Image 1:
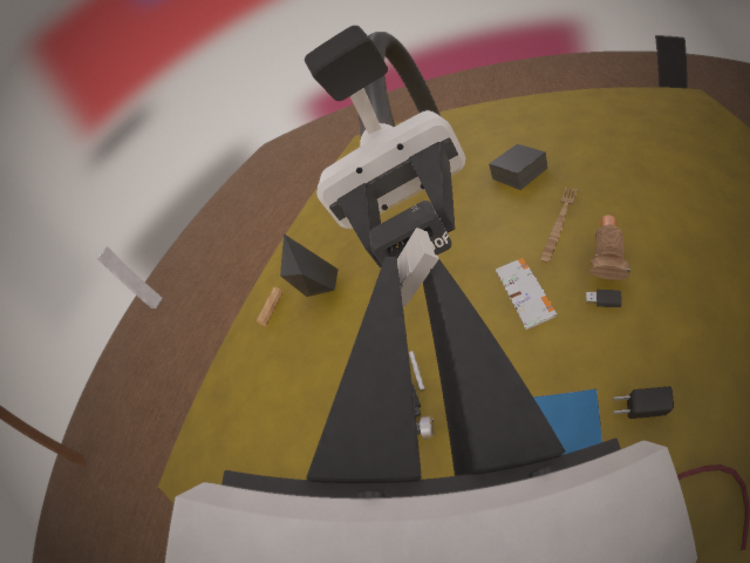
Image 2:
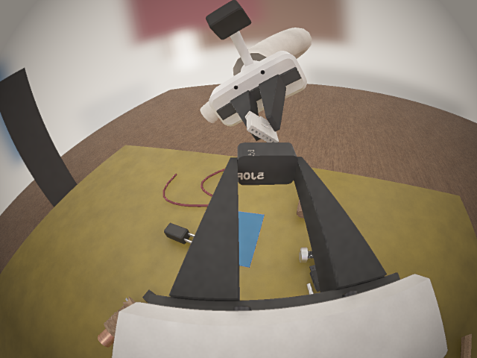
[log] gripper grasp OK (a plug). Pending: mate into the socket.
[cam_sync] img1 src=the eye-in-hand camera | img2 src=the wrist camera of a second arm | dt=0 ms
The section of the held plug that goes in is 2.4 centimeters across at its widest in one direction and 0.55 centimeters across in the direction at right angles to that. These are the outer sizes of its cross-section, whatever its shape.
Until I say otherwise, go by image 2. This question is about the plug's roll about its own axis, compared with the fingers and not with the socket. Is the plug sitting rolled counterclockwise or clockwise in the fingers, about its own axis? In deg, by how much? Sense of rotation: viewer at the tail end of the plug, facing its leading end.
24° clockwise

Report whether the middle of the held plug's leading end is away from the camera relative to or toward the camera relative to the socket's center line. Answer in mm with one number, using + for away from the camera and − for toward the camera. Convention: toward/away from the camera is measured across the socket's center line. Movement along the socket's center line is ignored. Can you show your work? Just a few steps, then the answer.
Image 2: leading end at (263, 136), socket at (264, 150)
Image 1: leading end at (408, 251), socket at (409, 242)
Let g be the gap along the axis, d the offset away from image 2's camera, and s the offset to the right in image 2
s ≈ 1.1 mm
In image 2 it looks 9.8 mm out along the axis: 0.58 g - 0.81 d + 0.01 s = 9.8
In image 1 it looks 3.6 mm out along the axis: 0.56 g + 0.83 d + 0.02 s = 3.6
Solving: g = 11.8 mm, d = -3.6 mm
Answer: -3.6

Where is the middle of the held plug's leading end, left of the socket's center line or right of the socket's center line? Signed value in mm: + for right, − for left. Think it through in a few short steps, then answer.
Leading end at (263, 136), socket at (264, 150)
Gap along the axis ≈ 11.7 mm
Pushed straight in, it lands at (265, 145)
Its miss has a component of 1.7 px right
Scale that way ≈ 1.54 px/mm
Offset = 1.7 / 1.54 = 1.1 mm
Answer: 1.1

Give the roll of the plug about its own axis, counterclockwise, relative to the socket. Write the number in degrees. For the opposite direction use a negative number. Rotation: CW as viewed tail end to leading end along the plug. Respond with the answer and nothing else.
34
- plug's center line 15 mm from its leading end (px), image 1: (412, 272)
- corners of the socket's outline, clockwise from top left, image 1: (383, 250), (429, 225), (434, 235), (389, 258)
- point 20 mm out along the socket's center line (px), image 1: (416, 269)
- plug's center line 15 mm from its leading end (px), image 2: (261, 125)
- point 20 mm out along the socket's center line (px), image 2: (261, 134)
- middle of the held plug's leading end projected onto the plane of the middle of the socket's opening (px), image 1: (404, 237)
